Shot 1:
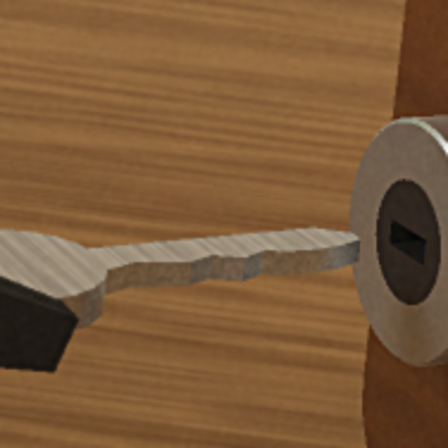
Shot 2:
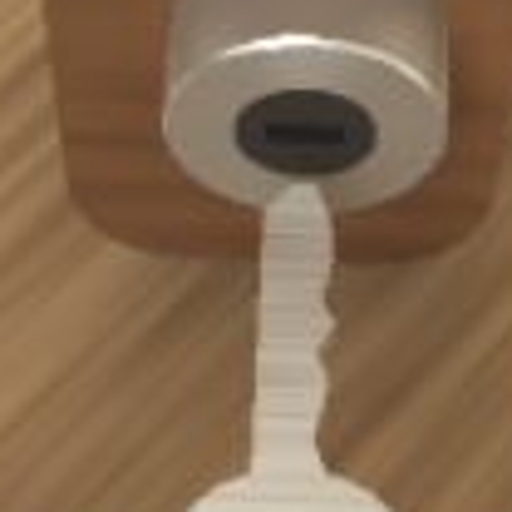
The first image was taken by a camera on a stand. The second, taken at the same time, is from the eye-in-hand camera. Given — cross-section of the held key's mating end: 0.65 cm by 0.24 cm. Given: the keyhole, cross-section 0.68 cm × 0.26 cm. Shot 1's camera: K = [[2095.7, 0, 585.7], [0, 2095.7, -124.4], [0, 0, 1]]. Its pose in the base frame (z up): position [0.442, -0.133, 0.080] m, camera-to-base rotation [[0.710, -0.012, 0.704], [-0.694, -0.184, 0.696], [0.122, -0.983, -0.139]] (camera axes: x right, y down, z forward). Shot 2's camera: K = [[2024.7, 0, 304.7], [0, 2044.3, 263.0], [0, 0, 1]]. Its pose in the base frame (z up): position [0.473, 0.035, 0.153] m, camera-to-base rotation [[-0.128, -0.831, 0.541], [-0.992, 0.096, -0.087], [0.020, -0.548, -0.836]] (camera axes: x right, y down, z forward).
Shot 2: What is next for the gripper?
It's lined up and straight, so slide it straight in.
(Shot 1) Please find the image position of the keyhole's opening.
(407, 241)
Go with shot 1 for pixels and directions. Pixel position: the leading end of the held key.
(354, 247)
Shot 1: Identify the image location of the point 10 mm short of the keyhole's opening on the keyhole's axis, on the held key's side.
(319, 250)
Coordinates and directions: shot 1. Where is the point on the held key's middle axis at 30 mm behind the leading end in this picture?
(63, 276)
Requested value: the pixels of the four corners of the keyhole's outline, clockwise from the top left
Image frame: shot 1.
(392, 218), (426, 240), (423, 265), (389, 243)
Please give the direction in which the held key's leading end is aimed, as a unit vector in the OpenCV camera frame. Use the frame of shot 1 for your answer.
[0.81, 0.02, 0.59]
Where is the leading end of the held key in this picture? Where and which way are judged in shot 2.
(303, 192)
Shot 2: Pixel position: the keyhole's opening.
(305, 133)
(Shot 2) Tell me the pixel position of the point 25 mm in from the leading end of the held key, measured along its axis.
(294, 457)
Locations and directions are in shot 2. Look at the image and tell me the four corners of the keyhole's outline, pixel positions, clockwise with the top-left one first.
(266, 123), (345, 125), (344, 144), (265, 141)
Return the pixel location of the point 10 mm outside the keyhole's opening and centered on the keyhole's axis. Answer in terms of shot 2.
(301, 230)
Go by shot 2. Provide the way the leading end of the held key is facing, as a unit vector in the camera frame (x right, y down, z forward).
[0.03, -0.84, 0.55]
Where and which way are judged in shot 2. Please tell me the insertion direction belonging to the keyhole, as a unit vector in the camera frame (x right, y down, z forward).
[0.03, -0.84, 0.55]
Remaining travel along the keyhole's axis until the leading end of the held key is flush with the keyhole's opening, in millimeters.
6.1 mm
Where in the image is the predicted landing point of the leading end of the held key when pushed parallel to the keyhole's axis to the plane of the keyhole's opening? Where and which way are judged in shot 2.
(305, 133)
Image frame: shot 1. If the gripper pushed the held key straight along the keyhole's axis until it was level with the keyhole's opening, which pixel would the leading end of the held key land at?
(407, 241)
